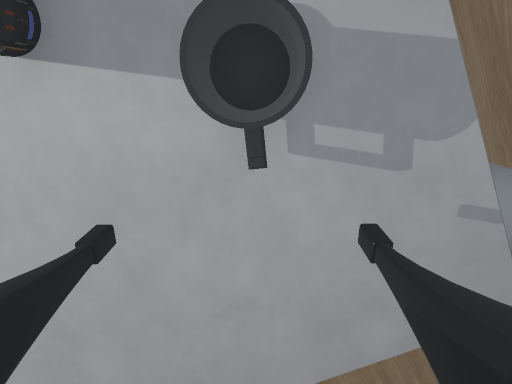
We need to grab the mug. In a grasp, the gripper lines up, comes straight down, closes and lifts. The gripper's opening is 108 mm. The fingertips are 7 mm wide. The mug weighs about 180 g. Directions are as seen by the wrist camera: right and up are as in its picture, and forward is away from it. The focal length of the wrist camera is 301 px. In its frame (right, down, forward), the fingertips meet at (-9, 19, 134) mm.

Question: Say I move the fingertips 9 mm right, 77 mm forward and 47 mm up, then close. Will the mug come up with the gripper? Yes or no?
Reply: Yes

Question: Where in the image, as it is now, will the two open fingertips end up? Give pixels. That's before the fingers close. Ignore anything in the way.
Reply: (179, 152) and (333, 151)

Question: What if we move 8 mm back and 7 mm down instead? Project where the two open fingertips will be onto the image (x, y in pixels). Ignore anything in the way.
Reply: (105, 254) and (365, 254)

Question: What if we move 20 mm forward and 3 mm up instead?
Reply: (133, 223) and (344, 222)
